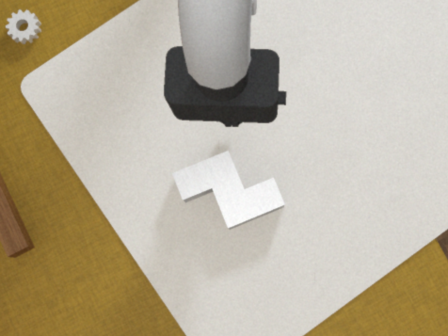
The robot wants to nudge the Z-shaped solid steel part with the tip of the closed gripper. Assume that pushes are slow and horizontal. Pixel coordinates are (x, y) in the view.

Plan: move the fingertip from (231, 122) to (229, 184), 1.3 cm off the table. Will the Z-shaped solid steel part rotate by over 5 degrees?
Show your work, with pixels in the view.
In the view, it goes mostly down.
The center of mass is at (228, 190).
The push's line passes through the center of mass.
Pushing down, through the center of mass, slides it with almost no turn.
Answer: No.
